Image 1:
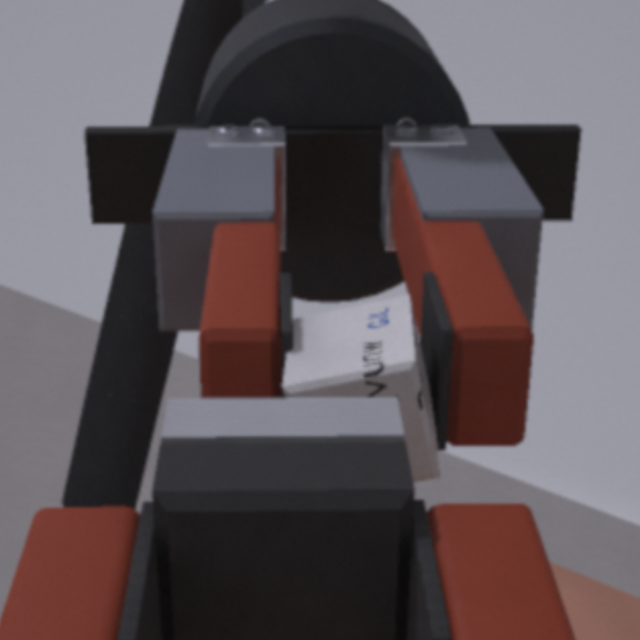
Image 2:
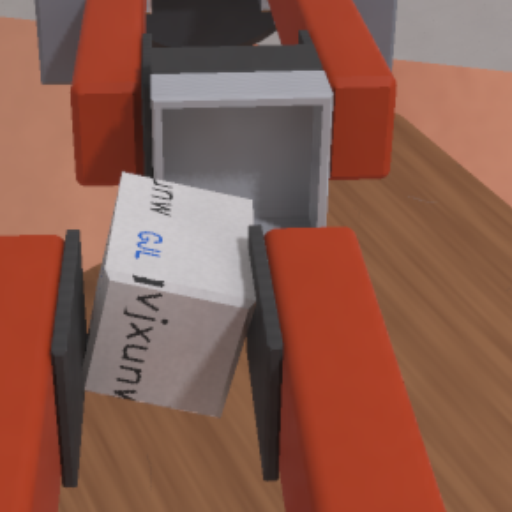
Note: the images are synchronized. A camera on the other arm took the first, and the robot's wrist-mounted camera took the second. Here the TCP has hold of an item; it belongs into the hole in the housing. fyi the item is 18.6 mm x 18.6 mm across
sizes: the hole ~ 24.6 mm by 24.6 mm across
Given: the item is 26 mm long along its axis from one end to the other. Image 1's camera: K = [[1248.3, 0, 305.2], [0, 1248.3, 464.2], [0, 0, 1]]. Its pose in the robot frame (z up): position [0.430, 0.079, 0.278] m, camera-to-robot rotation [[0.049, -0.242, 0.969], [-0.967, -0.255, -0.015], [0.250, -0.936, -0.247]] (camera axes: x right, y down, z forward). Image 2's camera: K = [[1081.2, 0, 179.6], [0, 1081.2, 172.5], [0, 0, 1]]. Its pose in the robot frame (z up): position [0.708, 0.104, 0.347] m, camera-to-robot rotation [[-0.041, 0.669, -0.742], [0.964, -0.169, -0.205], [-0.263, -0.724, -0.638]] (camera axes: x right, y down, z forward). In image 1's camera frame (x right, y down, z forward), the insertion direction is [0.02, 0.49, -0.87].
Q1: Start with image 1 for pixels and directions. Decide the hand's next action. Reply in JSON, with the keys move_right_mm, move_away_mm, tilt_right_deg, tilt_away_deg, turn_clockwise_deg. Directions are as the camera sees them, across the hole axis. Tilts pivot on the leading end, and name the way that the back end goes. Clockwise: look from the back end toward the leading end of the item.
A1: {"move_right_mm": -11.0, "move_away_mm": -1.4, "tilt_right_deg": -3, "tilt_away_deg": -1, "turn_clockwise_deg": -14}

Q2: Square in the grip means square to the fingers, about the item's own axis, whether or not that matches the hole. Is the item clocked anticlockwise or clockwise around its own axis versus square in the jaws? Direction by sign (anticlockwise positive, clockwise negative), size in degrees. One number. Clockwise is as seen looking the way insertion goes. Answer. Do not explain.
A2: -13.5

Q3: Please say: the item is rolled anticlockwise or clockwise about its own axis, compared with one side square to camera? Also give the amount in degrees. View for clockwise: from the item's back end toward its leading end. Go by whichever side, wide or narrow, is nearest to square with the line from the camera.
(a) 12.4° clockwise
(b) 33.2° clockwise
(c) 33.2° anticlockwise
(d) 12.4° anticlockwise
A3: a
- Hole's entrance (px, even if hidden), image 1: (283, 495)
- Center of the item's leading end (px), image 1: (362, 435)
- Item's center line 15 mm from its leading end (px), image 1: (362, 389)
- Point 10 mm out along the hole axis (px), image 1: (283, 456)
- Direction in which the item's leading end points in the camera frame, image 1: [-0.04, 0.48, -0.88]
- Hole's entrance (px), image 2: (241, 178)
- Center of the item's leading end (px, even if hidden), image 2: (173, 238)
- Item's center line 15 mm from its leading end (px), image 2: (168, 297)
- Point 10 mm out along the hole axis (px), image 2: (246, 209)
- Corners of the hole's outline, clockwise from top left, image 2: (161, 108), (322, 104), (316, 243), (165, 247)
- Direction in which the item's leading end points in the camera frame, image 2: [0.04, -0.46, 0.89]
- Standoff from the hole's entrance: 17 mm
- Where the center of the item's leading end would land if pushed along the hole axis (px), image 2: (171, 183)
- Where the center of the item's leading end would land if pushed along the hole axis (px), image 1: (370, 498)

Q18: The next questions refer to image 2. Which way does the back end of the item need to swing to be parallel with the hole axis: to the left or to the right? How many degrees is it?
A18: 3.6° right
